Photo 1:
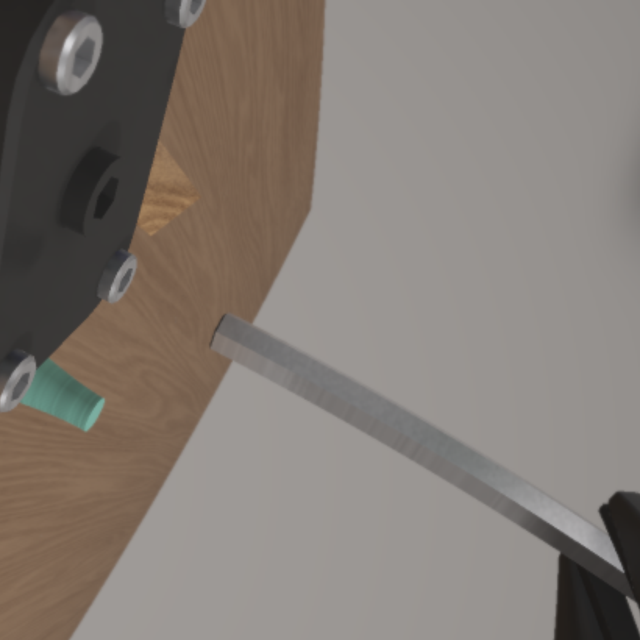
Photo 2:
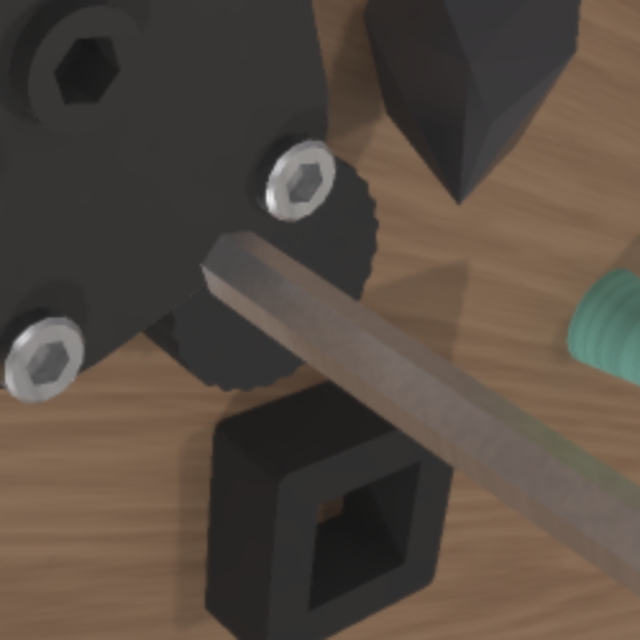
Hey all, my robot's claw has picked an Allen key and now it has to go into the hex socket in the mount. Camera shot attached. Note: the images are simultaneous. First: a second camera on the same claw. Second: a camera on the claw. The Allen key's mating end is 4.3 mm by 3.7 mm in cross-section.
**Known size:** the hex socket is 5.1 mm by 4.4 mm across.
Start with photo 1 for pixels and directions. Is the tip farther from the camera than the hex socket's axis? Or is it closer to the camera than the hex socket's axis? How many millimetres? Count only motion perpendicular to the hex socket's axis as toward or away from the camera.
3.3 mm farther
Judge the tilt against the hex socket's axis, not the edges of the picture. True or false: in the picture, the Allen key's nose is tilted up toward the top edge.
False
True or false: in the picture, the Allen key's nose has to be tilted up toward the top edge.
True
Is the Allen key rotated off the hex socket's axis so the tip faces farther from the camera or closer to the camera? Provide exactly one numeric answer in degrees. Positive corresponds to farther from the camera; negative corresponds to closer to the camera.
1
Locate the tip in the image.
(218, 329)
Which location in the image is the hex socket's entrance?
(106, 198)
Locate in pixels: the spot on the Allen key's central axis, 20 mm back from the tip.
(401, 429)
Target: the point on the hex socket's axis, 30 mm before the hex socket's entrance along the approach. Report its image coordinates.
(389, 348)
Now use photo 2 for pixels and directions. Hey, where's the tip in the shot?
(227, 259)
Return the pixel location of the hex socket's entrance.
(87, 70)
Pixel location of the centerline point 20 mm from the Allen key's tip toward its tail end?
(453, 415)
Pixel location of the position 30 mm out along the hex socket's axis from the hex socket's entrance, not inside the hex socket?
(388, 271)
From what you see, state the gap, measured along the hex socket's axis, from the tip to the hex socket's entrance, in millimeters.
14.8
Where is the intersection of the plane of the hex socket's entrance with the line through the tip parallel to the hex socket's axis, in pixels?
(102, 166)
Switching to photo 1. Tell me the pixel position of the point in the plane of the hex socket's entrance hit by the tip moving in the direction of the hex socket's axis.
(87, 260)
